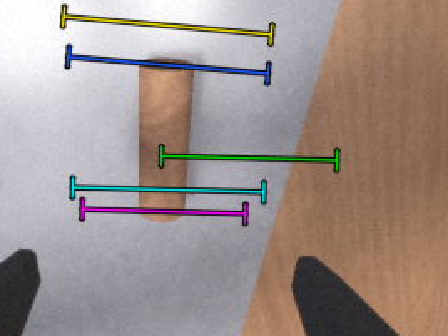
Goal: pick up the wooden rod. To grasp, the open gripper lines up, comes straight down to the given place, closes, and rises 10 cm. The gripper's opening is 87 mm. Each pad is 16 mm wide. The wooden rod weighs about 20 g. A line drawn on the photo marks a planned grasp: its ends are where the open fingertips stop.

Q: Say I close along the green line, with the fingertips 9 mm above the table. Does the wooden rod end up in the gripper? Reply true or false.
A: false
